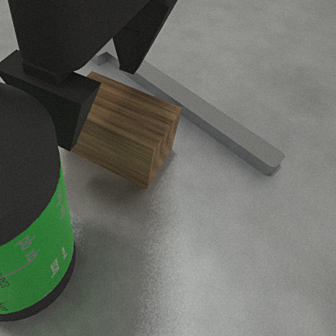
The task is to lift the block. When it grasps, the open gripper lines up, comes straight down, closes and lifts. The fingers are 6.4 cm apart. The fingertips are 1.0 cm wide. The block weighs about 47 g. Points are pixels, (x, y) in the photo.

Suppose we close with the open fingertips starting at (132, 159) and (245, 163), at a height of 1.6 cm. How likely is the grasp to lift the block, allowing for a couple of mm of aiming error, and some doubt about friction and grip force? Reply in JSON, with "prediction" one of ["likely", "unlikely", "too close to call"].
{"prediction": "unlikely"}
